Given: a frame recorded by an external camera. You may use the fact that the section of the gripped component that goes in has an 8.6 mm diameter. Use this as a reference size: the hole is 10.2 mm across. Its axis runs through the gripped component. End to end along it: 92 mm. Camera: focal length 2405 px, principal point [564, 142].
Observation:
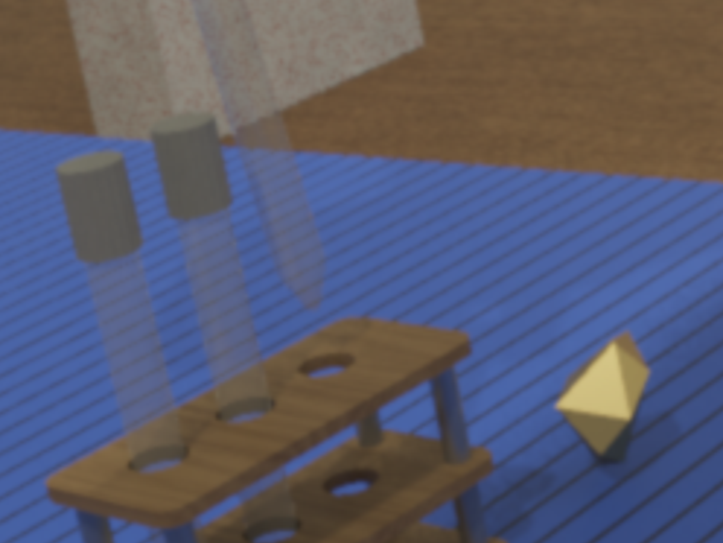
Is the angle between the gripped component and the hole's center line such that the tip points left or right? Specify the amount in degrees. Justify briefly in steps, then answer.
Tip at [314, 309]
50 mm back along its center line: [229, 35]
If it were straight, that would be at [256, 32]
The difference has a component of 27.1 px left
At about 5.99 px/mm, that's 27.1 / 5.99 = 4.5 mm
Its top leans asin(4.5 / 50) = 5° that way, so its tip points right
Answer: right, 5°

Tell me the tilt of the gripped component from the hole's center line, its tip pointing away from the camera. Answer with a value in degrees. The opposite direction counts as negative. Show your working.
If it were straight, the gripped component would be seen about 71° from end-on
It's seen about 75° from end-on
Its top leans 75 - 71 = 4° farther from the camera, so its tip points closer to the camera
Answer: -4

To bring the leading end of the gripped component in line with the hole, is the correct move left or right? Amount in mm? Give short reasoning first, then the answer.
Tip at [314, 309], hole at [326, 364]
Gap along the axis ≈ 10.3 mm
Pushed straight in, it lands at [325, 363]
Its miss has a component of 0.5 px left
Scale that way ≈ 5.77 px/mm
Offset = 0.5 / 5.77 = 0.1 mm
Answer: right, 0.1 mm
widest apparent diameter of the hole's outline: 59 px
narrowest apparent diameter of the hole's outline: 20 px
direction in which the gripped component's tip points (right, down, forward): [0.26, 0.94, 0.22]
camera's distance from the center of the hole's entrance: 42.3 cm
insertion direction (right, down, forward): [0.16, 0.95, 0.28]
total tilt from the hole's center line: 7°
